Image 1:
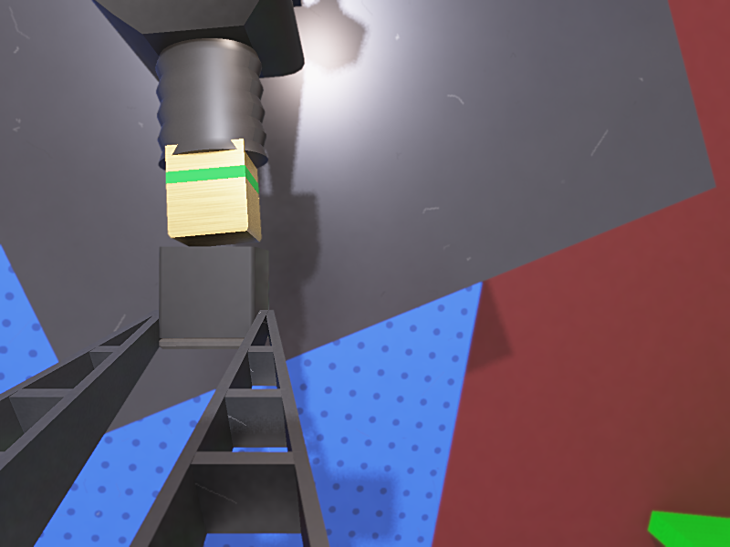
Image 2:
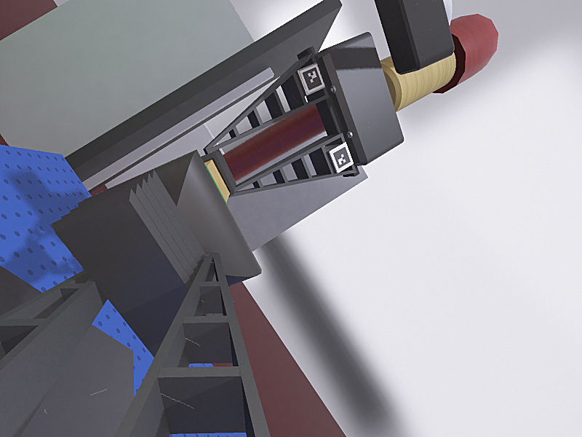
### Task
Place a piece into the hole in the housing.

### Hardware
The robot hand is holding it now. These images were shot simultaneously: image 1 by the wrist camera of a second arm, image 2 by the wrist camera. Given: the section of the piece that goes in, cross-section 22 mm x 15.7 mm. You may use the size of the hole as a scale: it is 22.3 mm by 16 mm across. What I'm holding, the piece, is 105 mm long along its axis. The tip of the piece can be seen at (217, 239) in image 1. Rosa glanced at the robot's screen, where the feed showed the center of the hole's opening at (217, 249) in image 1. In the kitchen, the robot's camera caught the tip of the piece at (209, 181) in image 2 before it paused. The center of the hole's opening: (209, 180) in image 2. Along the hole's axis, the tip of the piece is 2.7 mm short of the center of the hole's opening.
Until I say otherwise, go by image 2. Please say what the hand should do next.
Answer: Swing the piece's rear end 5° right and 8° up in the image, pivoting on its tip. Then slide it straight in.

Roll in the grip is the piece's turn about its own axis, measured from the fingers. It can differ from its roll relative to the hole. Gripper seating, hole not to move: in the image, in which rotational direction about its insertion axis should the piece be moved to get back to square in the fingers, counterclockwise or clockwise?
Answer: Clockwise
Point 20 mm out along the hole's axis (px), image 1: (217, 180)
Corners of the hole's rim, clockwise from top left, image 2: (188, 168), (213, 157), (230, 192), (206, 203)
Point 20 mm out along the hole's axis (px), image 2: (205, 187)
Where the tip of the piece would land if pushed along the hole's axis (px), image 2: (209, 180)
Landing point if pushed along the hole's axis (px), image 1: (217, 249)
